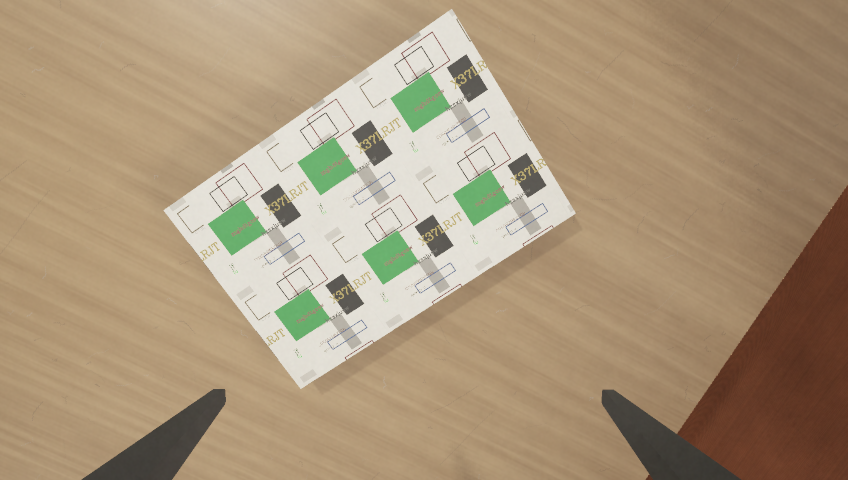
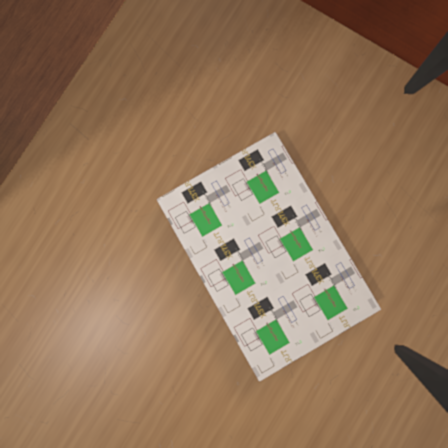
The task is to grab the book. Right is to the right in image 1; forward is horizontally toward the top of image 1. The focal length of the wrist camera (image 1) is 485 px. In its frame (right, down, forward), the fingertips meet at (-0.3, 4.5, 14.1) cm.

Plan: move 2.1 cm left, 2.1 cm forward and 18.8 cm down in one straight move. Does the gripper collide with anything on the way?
Yes
